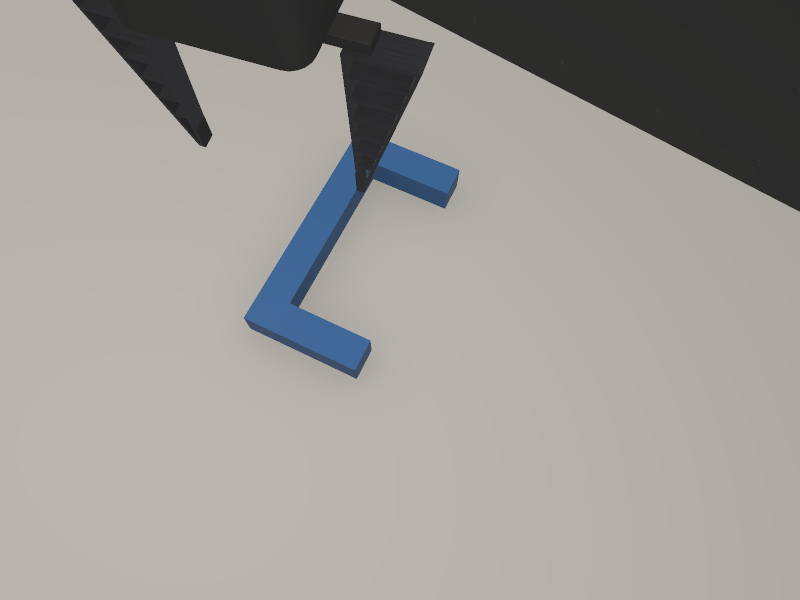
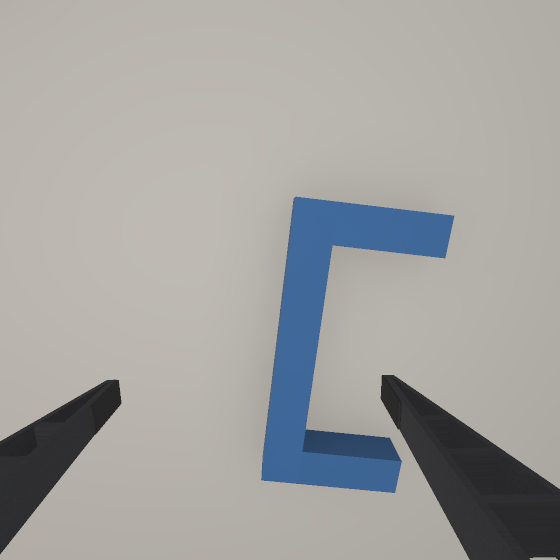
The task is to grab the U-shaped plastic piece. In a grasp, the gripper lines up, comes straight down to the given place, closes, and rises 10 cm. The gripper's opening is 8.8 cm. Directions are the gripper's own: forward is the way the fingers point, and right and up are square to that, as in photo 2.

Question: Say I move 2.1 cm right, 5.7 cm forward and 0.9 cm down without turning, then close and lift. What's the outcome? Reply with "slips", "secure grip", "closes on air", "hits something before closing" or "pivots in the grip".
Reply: secure grip
